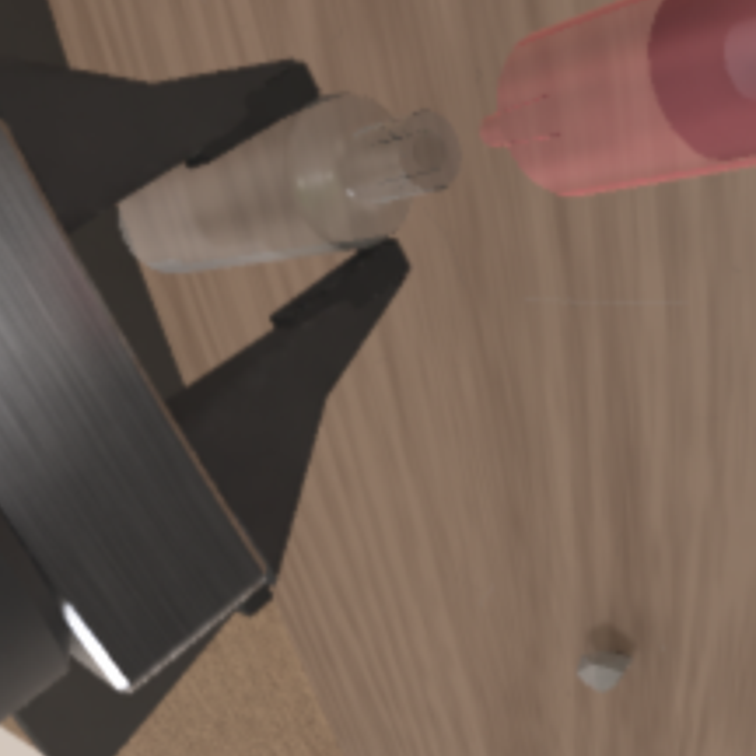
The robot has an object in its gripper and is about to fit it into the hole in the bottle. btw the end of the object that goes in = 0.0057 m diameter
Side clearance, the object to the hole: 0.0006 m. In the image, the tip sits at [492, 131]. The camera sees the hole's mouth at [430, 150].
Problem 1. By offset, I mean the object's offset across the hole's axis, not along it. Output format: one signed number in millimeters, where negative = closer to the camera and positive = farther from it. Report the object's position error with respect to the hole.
-4.1
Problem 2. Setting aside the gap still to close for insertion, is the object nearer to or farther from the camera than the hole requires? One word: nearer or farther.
nearer
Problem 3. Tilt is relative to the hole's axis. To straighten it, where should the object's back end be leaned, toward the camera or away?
It should be leaned away from the camera.
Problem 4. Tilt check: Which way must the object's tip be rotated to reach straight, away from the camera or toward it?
The tip must be rotated 7° toward the camera.
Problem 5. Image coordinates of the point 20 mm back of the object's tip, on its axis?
[581, 107]
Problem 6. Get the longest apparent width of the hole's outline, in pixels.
43
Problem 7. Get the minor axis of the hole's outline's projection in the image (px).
33
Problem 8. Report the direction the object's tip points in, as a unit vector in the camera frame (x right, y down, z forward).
[-0.47, 0.12, 0.88]
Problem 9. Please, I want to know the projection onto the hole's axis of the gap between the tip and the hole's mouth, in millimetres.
19.7
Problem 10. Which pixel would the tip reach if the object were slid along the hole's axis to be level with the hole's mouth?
[409, 152]
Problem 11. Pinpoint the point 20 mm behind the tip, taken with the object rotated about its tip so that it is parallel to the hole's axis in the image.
[594, 106]
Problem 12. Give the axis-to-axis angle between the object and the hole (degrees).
7
